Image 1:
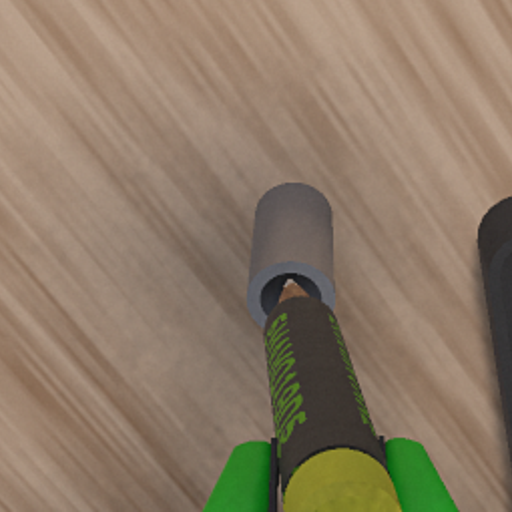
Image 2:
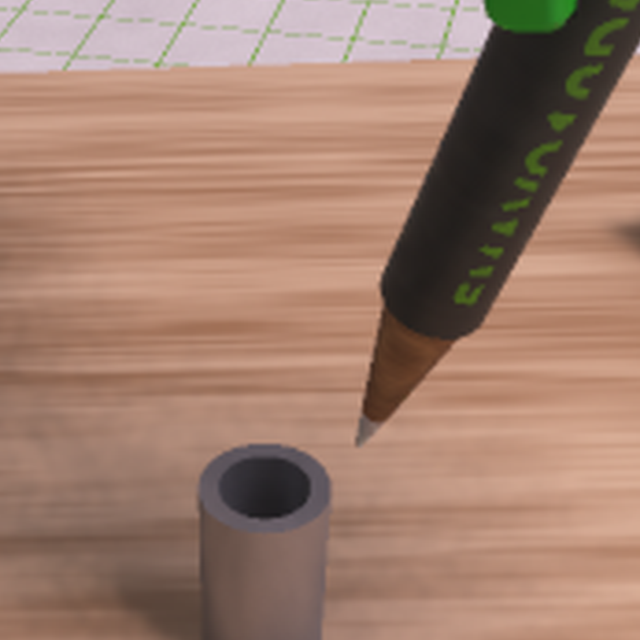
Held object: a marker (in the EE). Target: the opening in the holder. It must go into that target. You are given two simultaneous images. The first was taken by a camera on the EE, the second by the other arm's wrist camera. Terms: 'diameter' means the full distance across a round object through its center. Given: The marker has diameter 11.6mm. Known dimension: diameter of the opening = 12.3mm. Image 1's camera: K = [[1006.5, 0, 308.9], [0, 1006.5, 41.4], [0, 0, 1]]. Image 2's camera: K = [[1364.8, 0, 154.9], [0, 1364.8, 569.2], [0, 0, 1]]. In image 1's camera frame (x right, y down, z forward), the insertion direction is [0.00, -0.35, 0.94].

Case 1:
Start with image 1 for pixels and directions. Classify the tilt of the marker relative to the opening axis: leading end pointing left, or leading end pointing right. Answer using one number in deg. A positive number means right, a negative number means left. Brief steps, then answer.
Leading end at [289, 281]
50 mm back along its center line: [315, 393]
If it were straight, that would be at [282, 497]
The difference has a component of 28.9 px right
At about 7.58 px/mm, that's 28.9 / 7.58 = 3.8 mm
Its back end leans asin(3.8 / 50) = 4° that way, so its leading end points left
Answer: -4
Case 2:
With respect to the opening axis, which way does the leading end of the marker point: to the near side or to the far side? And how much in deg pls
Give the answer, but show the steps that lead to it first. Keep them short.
Leading end at [289, 281]
50 mm back along its center line: [315, 393]
If it were straight, that would be at [282, 497]
The difference has a component of 90.8 px to the near side
At about 6.04 px/mm, that's 90.8 / 6.04 = 15.0 mm
Its back end leans asin(15.0 / 50) = 17° that way, so its leading end points to the far side
Answer: 17 degrees to the far side
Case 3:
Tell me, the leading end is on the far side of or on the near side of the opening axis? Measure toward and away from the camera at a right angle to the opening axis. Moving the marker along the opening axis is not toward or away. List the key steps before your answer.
Image 1: leading end at [289, 281], opening at [290, 299]
Image 2: leading end at [359, 443], opening at [264, 486]
Let g be the gap along the axis, d the offset away from image 1's camera, and s the offset to the right in image 1
s ≈ -0.3 mm
In image 1 it looks -3.1 mm out along the axis: 0.57 g + 0.82 d = -3.1
In image 2 it looks 11.3 mm across the axis (right is positive): -0.85 d - 0.53 s = 11.3
Solving: g = 13.4 mm, d = -13.1 mm
Answer: Near side
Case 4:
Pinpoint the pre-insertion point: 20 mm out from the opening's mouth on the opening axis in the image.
[288, 365]
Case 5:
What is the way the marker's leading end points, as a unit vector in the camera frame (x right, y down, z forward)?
[-0.08, -0.05, 0.99]
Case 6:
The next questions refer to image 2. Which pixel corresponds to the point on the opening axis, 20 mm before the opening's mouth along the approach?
[267, 365]
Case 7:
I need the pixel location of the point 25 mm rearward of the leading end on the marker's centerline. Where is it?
[428, 307]
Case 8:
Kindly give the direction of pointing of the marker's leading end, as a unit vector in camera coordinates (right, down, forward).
[-0.16, 0.49, 0.85]
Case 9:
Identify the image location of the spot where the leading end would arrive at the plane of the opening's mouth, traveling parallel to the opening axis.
[352, 523]
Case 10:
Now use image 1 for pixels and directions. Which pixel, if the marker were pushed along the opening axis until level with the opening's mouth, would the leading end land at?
[291, 242]
